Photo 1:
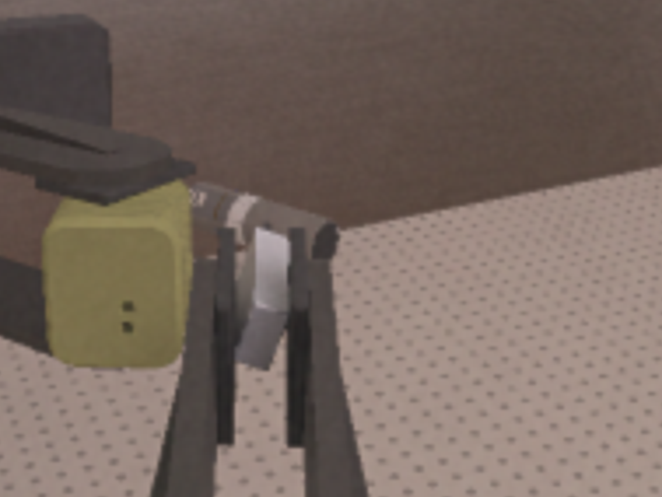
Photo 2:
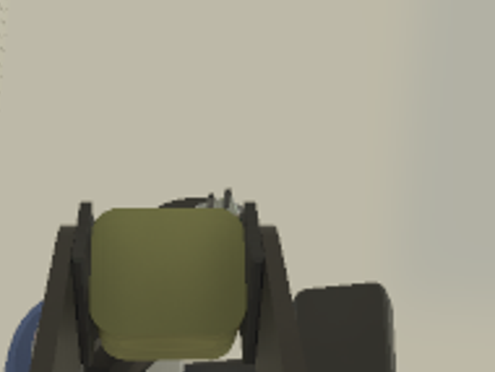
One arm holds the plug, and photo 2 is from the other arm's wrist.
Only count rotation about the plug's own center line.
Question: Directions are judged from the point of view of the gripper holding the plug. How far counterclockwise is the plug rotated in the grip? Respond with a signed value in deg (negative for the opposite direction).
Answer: -18.7
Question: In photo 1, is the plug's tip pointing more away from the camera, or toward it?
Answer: away
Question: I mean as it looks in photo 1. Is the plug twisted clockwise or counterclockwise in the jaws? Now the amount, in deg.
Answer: 18.7° clockwise
